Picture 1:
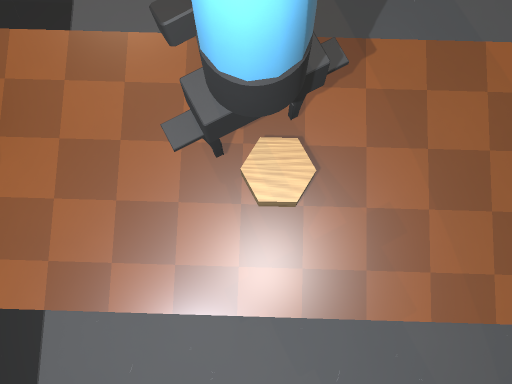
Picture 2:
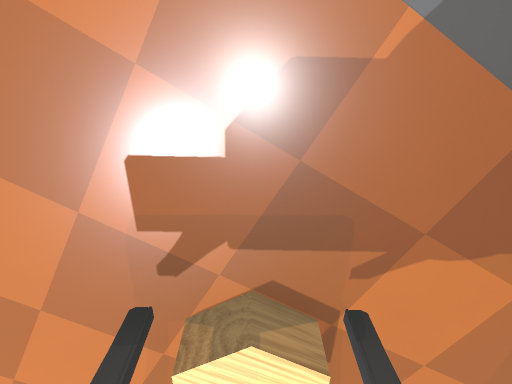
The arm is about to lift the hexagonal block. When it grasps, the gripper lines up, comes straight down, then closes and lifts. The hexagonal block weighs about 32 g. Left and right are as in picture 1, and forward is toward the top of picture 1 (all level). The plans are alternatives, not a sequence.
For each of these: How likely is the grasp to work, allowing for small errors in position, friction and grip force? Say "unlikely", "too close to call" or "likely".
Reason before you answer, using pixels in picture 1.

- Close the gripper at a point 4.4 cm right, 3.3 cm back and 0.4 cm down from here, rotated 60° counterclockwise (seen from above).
Open fingertips: (310, 212) and (311, 138)
Their height above the table: 1.1 cm
Way in: clear.
The fingers overlap it by 1.2 cm from their tips.
They only catch its edge, so the first finger pushes it aside.
Answer: unlikely

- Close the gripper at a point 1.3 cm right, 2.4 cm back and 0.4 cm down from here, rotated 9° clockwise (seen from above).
Open fingertips: (236, 177) and (307, 153)
Their height above the table: 1.1 cm
Way in: clear.
The fingers overlap it by 1.2 cm from their tips.
Width at the pads: 5.2 cm
Once gripped, the pads press on it about 10° from head-on.
Weight: about 32 g
Center of mass: (277, 172), 0.7 cm horizontally from the middle of where it's gripped
The pads can hold that.
Answer: likely

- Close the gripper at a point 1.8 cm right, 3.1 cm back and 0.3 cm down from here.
Open fingertips: (245, 190) and (311, 155)
Their height above the table: 1.2 cm
Way in: clear.
The fingers overlap it by 1.1 cm from their tips.
Width at the pads: 5.1 cm
Once gripped, the pads press on it head-on.
Weight: about 32 g
Center of mass: (277, 172), 0.1 cm horizontally from the middle of where it's gripped
The pads can hold that.
Answer: likely

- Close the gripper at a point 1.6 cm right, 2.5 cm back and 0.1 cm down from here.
Open fingertips: (243, 182) and (309, 148)
Their height above the table: 1.4 cm
Way in: clear.
The fingers overlap it by 0.9 cm from their tips.
Width at the pads: 5.1 cm
Once gripped, the pads press on it head-on.
Weight: about 32 g
Center of mass: (277, 172), 0.5 cm horizontally from the middle of where it's gripped
The pads can hold that.
Answer: likely

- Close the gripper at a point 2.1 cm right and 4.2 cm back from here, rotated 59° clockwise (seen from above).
Open fingertips: (249, 165) and (315, 204)
Their height above the table: 1.5 cm
Way in: a finger hits the hexagonal block at (251, 160).
Answer: unlikely
